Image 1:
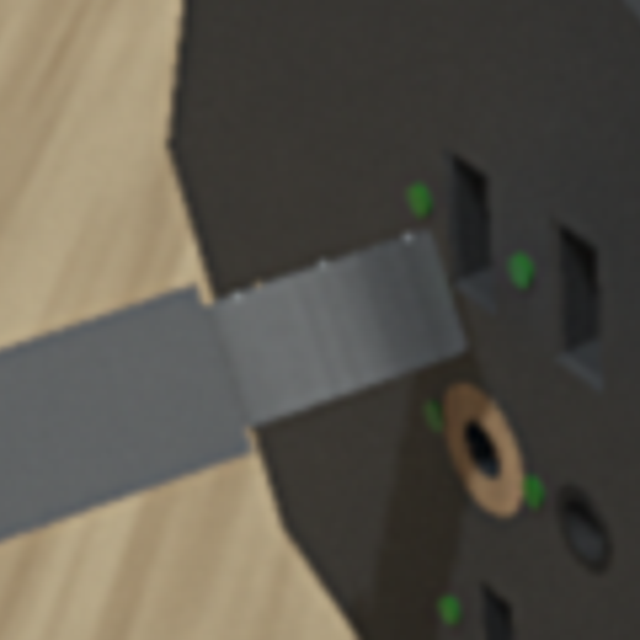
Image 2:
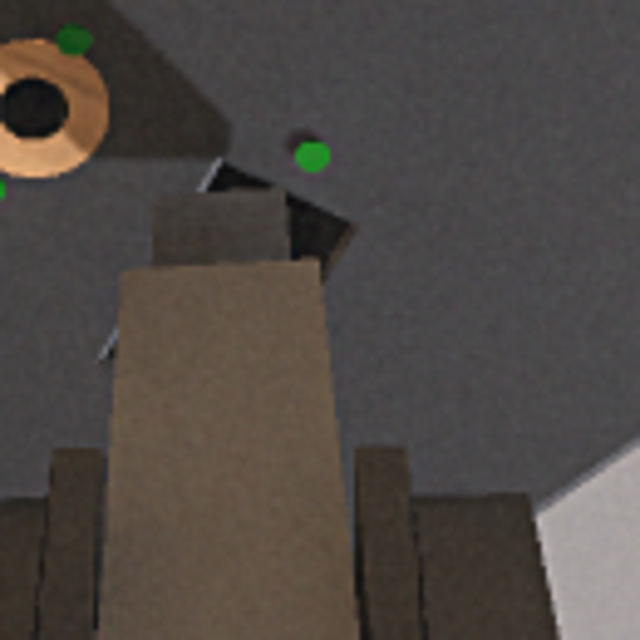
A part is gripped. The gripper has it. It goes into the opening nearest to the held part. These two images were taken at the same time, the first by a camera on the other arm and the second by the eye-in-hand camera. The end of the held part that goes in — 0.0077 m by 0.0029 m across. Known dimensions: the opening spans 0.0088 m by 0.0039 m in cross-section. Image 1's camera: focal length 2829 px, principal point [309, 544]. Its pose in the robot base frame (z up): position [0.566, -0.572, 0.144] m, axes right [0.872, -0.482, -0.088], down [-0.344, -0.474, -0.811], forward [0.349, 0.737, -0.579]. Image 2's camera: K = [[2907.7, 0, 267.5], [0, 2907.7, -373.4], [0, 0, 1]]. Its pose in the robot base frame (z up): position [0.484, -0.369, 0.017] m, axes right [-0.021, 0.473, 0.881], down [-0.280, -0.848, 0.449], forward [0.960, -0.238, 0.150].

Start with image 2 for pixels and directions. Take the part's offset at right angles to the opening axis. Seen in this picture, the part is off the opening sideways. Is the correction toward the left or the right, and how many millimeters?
Toward the right, 3.0 mm
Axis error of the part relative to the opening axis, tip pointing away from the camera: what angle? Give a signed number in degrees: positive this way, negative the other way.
9.0
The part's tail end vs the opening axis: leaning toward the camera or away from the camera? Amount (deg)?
toward, 9.0°
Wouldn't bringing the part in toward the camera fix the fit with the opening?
No
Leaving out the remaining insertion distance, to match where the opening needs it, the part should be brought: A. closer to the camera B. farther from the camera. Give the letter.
B
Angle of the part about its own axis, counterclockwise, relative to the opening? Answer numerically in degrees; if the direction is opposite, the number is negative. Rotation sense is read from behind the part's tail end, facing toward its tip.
31.2
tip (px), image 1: [442, 290]
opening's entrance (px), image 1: [469, 231]
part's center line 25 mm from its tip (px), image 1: [61, 422]
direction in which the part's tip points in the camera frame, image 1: [0.91, -0.33, 0.23]
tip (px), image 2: [221, 213]
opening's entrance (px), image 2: [271, 221]
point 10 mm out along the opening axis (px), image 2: [272, 310]
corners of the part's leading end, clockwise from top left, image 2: [154, 194], [285, 186], [287, 232], [157, 240]
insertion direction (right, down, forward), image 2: [0.00, -0.31, 0.95]
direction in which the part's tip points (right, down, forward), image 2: [-0.02, -0.16, 0.99]
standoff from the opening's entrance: 2.1 mm
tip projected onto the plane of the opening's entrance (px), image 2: [221, 195]
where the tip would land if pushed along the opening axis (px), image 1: [470, 279]
